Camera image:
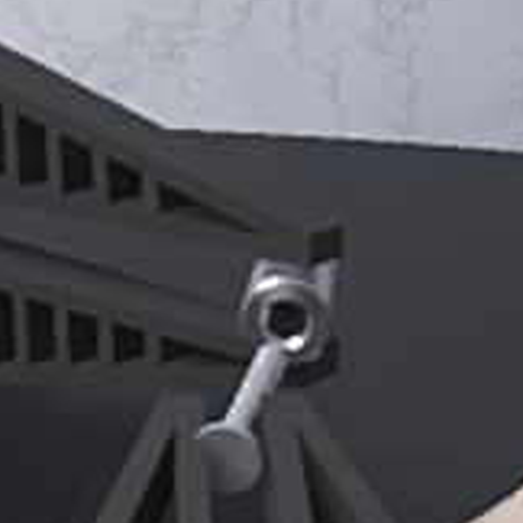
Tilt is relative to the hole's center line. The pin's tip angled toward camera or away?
toward

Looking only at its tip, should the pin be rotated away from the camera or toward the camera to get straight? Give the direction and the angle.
Away from the camera, 2°

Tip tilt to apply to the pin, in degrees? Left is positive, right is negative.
+6°

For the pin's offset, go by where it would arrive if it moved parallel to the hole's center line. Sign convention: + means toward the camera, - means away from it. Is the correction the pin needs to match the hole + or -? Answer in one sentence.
The correction is +.
